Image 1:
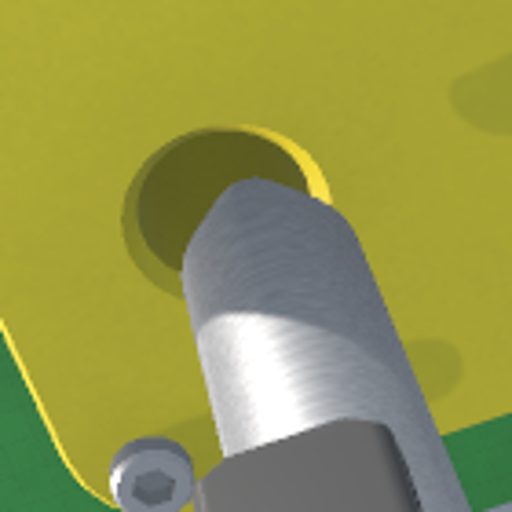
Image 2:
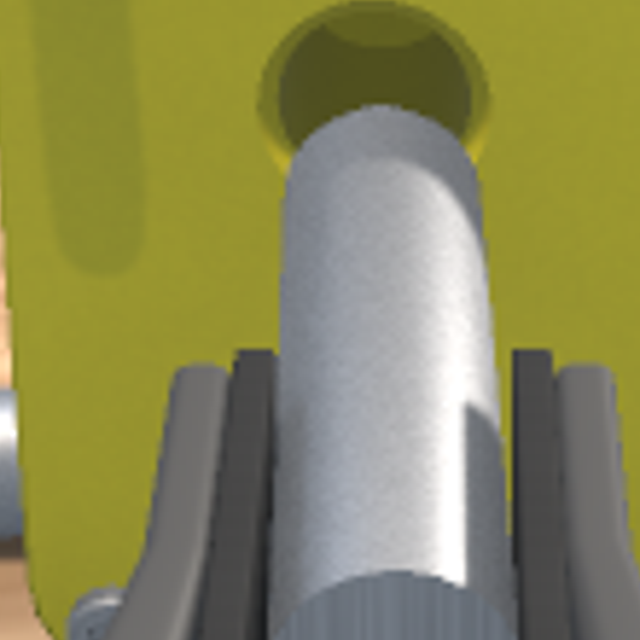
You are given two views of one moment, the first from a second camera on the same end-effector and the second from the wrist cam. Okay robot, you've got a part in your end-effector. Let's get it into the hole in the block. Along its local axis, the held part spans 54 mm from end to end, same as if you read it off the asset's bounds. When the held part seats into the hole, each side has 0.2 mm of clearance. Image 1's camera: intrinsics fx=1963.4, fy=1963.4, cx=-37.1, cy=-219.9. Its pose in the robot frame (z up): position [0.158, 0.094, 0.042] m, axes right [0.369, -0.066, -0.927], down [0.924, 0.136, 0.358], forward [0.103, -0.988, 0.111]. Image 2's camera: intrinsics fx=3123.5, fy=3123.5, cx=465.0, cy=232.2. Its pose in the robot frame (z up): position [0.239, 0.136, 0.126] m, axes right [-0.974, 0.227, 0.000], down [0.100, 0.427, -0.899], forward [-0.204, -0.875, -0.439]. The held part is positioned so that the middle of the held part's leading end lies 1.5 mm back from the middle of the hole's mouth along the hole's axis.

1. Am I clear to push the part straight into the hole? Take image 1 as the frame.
No. Move the part 1.8 mm left and 0.6 mm to the far side. Then push it straight in.
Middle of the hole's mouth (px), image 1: (226, 216)
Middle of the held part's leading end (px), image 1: (253, 214)
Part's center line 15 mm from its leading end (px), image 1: (297, 346)
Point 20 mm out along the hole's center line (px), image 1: (276, 408)
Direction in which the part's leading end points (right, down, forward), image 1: [-0.03, -0.30, 0.95]
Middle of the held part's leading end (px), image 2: (380, 146)
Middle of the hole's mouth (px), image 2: (374, 108)
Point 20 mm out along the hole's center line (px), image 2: (366, 257)
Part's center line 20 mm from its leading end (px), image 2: (384, 307)
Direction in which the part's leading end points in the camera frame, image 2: [-0.04, -0.46, 0.89]
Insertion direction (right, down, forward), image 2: [-0.01, -0.44, 0.90]
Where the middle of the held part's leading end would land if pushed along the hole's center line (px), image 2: (381, 136)
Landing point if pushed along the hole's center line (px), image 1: (250, 202)

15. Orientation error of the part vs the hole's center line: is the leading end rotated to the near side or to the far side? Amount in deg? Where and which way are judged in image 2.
1 degree to the near side
